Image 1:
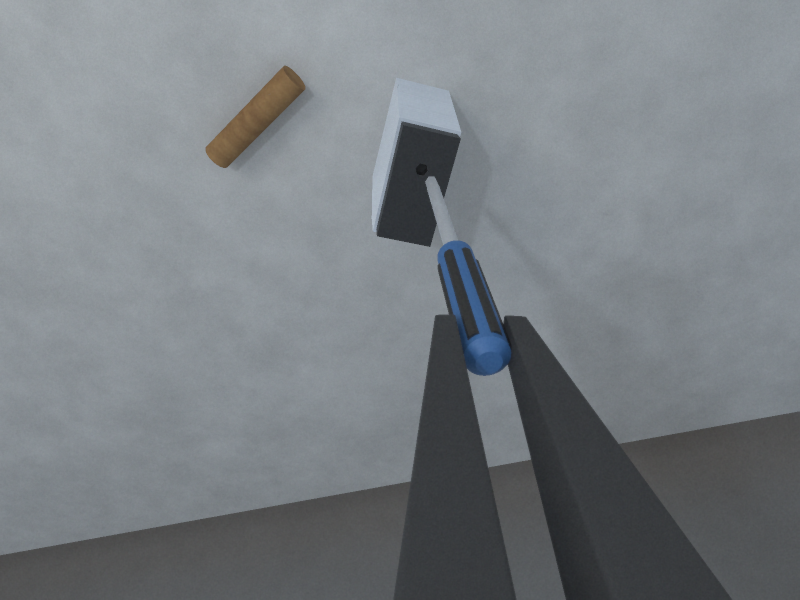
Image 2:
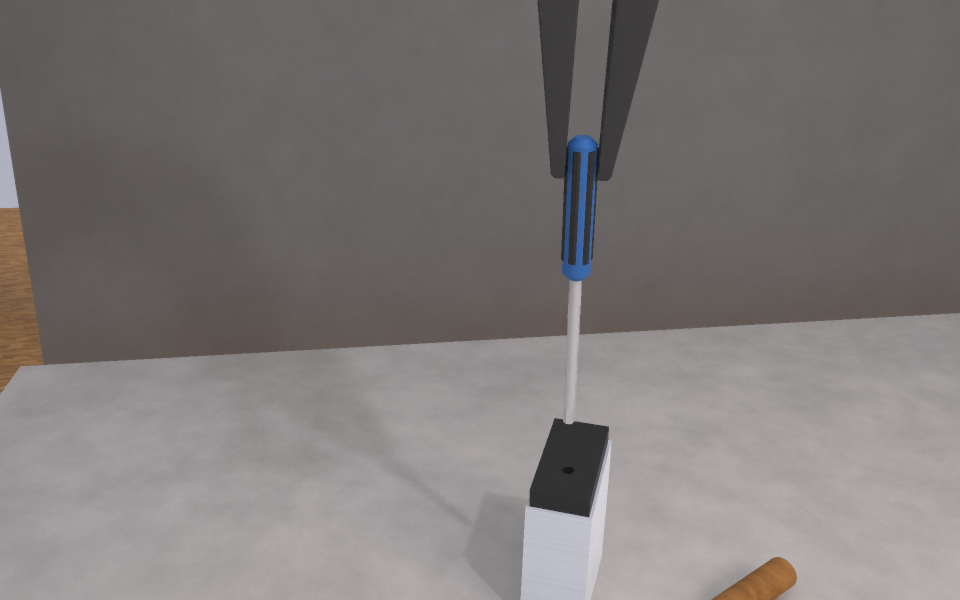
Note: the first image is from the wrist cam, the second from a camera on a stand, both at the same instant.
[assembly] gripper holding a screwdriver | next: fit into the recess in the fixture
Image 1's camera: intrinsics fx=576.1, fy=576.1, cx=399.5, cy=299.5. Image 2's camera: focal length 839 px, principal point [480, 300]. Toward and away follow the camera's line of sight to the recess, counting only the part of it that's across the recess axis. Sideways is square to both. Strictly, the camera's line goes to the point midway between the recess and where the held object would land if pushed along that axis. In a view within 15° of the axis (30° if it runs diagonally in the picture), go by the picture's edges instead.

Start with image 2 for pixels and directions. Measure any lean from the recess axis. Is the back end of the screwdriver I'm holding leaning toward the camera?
No.

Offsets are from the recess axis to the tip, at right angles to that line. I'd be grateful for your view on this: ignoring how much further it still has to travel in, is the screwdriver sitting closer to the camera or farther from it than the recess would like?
closer

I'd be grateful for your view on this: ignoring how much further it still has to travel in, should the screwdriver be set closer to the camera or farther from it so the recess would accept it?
farther

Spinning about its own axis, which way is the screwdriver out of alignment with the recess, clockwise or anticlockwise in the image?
It's out anticlockwise.
